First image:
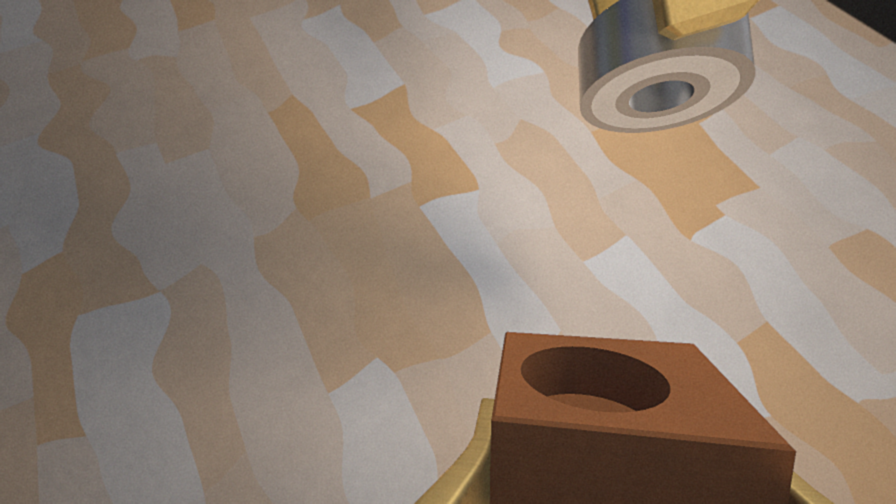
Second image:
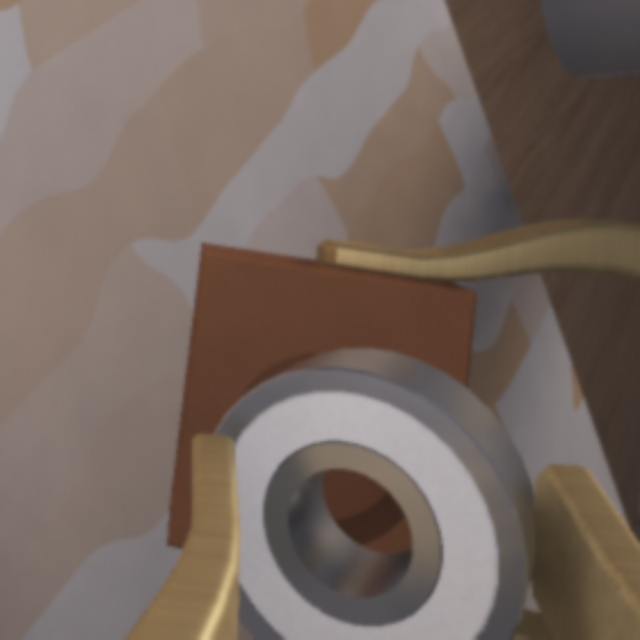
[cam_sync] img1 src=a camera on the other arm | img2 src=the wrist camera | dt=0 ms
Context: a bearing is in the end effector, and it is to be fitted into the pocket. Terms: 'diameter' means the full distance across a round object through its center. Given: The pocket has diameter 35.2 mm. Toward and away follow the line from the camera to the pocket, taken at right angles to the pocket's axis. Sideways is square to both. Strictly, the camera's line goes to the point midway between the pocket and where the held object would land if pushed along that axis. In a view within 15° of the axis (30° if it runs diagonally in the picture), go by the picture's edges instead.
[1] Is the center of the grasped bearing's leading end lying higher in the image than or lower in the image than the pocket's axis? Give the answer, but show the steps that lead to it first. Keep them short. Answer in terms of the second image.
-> Leading end at (377, 495), pocket at (325, 449)
Gap along the axis ≈ 66.1 mm
Pushed straight in, it lands at (312, 382)
Its miss has a component of 67.0 px toward the top of the picture
Scale that way ≈ 5.54 px/mm
Offset = 67.0 / 5.54 = 12.1 mm
Answer: higher
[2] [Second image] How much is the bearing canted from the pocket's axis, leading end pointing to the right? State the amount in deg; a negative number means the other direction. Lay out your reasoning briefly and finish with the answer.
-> Leading end at (377, 495)
10 mm back along its center line: (358, 519)
If it were straight, that would be at (393, 523)
The difference has a component of 33.7 px to the left
At about 9.31 px/mm, that's 33.7 / 9.31 = 3.6 mm
Its tail end leans asin(3.6 / 10) = 21° that way, so its leading end points to the right
Answer: 21
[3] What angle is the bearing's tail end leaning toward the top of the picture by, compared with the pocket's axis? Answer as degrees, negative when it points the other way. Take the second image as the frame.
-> 0
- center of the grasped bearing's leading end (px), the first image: (660, 97)
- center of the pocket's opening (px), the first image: (591, 374)
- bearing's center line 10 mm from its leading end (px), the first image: (657, 57)
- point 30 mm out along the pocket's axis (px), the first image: (599, 256)
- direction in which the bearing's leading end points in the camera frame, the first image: [-0.02, 0.98, -0.19]
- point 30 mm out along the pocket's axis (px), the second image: (350, 502)
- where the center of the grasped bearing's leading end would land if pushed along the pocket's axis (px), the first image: (638, 371)
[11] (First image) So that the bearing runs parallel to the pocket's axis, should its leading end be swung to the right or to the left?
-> left
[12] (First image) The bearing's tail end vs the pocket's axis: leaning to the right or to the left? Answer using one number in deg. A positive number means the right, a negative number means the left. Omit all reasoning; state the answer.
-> -7
